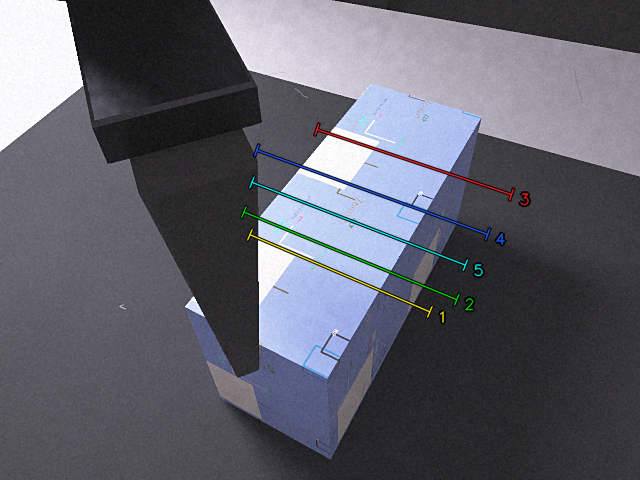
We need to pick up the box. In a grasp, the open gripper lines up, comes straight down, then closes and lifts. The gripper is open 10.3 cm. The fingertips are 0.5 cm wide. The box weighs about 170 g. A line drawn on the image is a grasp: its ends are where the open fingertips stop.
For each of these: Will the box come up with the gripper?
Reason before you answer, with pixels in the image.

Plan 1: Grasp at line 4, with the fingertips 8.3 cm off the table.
Open fingertips: [256, 150] and [487, 234]
Way in: clear.
Between the pads: nothing. They close 0.5 cm short of it.
Answer: No
